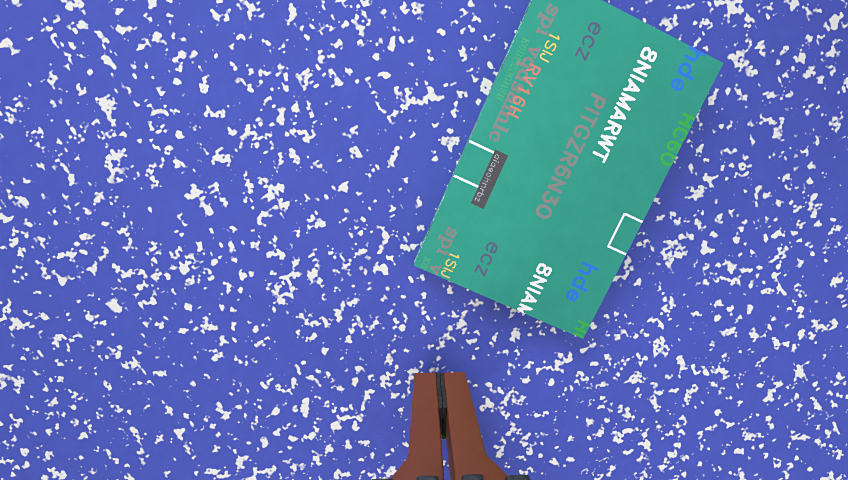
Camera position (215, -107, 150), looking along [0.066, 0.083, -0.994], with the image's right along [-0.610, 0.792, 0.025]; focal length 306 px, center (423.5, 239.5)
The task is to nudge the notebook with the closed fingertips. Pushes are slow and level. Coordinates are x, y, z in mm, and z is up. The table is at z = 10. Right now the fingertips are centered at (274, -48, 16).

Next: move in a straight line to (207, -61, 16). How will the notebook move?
It slides along with almost no turn.

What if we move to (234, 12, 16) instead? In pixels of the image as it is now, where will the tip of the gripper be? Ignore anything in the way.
(592, 394)

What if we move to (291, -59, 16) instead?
(399, 401)
